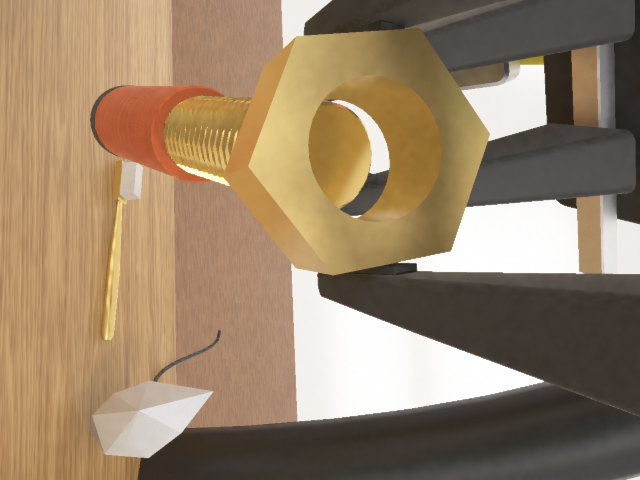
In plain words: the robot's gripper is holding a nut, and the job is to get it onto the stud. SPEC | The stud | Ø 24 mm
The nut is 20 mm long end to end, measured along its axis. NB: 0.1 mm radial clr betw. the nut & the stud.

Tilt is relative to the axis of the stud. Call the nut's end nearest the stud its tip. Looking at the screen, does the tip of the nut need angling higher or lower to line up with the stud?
Higher

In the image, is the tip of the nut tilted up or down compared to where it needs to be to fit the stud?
down

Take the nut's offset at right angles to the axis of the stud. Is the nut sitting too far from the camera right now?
No

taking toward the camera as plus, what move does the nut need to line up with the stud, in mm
-3.2 mm

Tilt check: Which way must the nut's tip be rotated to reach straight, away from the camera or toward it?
The tip must be rotated 12° toward the camera.

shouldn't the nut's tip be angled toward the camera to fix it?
yes

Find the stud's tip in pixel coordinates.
(327, 158)

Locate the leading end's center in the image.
(333, 161)

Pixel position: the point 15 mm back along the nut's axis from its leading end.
(364, 152)

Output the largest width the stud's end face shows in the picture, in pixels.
105

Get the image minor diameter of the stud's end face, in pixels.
89

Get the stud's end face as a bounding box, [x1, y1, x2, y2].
[281, 105, 370, 210]

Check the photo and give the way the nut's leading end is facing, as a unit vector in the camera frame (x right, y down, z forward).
[-0.34, -0.01, 0.94]

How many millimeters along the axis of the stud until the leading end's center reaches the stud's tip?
7.4 mm

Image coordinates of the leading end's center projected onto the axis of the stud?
(347, 162)
